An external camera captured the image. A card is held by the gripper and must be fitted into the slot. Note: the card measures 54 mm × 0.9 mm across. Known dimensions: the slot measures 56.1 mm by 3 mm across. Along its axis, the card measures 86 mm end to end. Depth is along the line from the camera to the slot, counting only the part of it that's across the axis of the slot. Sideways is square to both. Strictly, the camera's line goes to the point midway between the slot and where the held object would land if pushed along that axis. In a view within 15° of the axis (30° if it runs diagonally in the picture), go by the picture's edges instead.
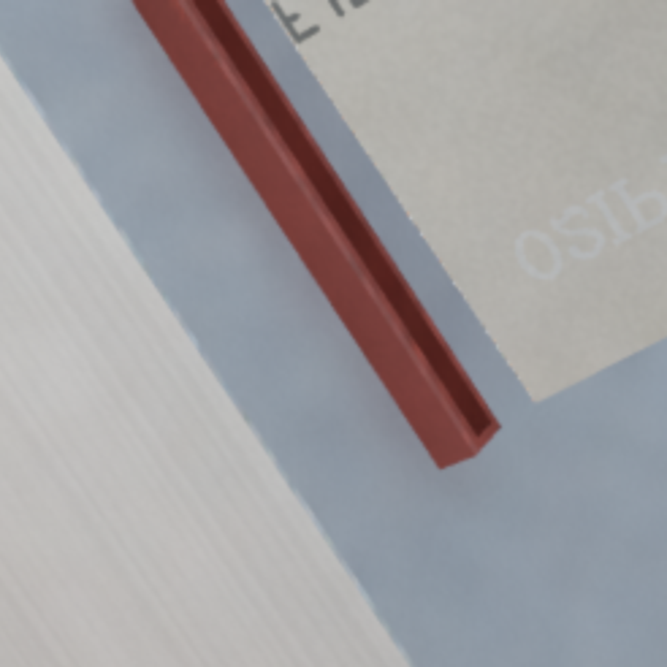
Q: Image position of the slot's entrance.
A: (331, 195)
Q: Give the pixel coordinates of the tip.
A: (378, 167)
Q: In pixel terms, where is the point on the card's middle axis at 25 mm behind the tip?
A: (600, 40)
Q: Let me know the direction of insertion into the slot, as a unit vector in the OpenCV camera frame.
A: [-0.63, 0.23, 0.74]
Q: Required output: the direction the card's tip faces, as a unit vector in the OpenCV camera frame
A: [-0.74, 0.37, 0.57]
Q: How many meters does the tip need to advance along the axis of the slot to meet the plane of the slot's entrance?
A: 0.013 m
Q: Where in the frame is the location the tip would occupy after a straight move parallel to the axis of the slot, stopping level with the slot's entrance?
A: (280, 214)
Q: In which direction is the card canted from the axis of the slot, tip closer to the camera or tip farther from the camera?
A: closer
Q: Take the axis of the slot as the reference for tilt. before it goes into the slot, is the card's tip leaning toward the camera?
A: yes
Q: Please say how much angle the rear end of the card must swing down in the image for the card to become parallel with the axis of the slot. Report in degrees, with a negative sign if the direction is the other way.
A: 4
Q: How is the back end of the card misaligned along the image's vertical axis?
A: Tilted up
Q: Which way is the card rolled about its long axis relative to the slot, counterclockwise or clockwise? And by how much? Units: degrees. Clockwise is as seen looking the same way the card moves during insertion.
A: counterclockwise, 1°
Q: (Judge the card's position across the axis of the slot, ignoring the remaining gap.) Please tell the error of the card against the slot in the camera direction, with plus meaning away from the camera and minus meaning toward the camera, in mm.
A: -8 mm
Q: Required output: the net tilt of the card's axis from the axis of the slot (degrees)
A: 14°
